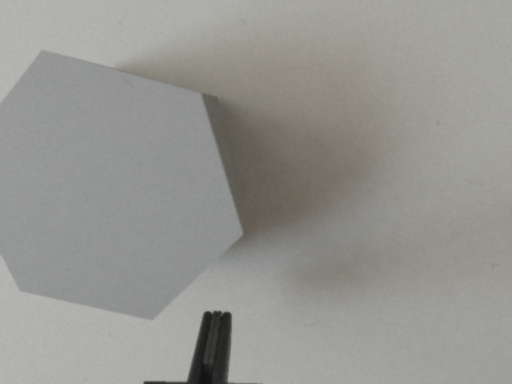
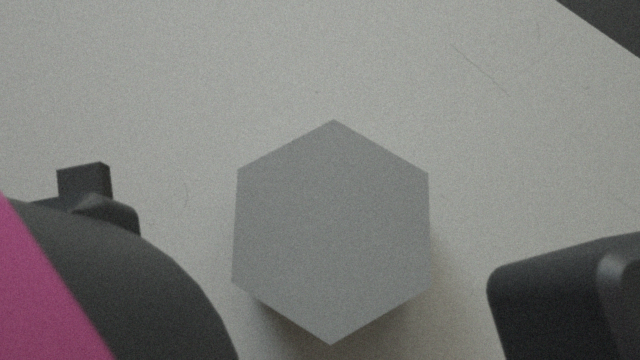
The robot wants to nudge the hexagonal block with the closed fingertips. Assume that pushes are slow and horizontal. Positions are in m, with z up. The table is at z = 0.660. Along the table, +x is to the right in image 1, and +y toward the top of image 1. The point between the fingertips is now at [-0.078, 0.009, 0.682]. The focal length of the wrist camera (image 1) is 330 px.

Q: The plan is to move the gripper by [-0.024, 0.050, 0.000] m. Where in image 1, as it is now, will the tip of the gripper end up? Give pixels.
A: [145, 206]

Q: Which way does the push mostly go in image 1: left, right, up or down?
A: up

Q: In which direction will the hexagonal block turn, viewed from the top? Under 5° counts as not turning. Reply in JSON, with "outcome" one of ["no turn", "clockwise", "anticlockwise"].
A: {"outcome": "no turn"}

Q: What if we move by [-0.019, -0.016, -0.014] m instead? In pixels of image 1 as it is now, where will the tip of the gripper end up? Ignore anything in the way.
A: [178, 337]

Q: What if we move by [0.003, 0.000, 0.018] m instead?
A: [221, 362]

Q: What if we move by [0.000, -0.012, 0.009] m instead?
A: [216, 369]
